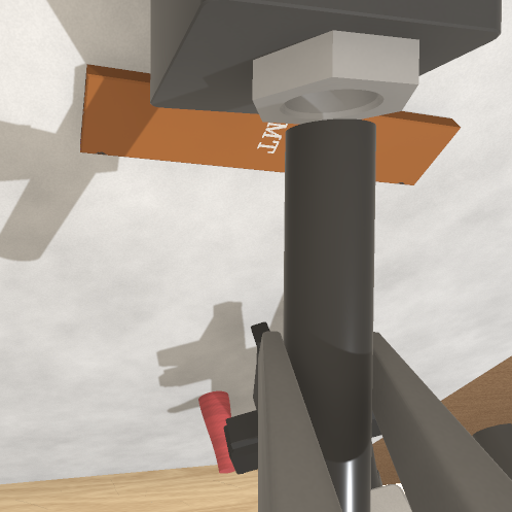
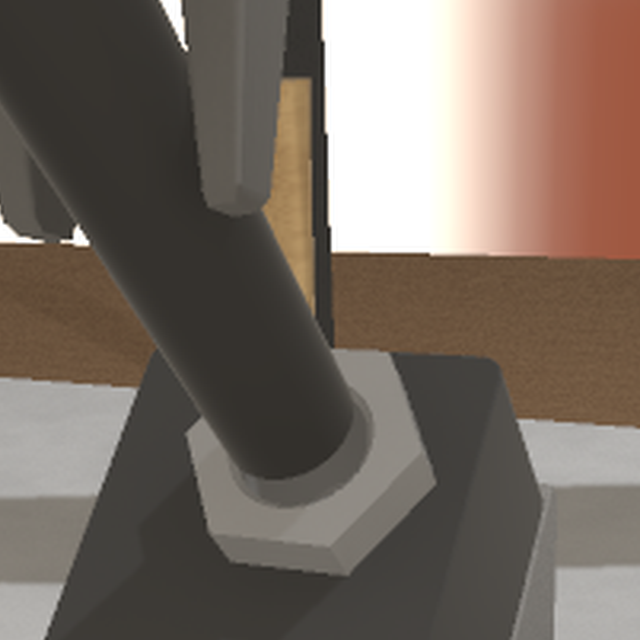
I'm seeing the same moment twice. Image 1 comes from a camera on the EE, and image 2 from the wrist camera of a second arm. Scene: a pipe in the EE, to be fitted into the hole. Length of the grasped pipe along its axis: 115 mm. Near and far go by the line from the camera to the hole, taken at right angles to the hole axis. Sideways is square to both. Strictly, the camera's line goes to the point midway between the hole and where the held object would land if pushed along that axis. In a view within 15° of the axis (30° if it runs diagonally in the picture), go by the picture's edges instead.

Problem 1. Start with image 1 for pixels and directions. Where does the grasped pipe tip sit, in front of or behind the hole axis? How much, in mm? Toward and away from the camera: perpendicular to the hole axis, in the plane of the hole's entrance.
0.0 mm
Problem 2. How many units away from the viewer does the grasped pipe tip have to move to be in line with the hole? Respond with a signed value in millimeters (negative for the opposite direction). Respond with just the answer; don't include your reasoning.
0.0
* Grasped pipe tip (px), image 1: (329, 130)
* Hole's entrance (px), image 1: (329, 105)
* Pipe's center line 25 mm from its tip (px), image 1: (327, 242)
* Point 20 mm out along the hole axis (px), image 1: (328, 195)
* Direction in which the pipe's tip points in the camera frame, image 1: [0.00, -1.00, -0.02]
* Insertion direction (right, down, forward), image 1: [0.00, -1.00, -0.02]
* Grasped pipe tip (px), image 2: (287, 420)
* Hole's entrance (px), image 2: (300, 441)
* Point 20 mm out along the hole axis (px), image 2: (253, 358)
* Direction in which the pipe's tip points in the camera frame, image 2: [0.32, 0.45, 0.84]
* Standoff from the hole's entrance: 5.5 mm
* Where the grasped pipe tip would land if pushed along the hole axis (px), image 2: (299, 441)
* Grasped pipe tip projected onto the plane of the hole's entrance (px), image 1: (329, 105)
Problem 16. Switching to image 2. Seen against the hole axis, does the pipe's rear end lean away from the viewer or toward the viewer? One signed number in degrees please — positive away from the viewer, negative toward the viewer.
0
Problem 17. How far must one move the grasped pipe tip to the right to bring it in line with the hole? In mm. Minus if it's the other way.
0.0
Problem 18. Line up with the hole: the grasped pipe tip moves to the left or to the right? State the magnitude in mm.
0.0 mm
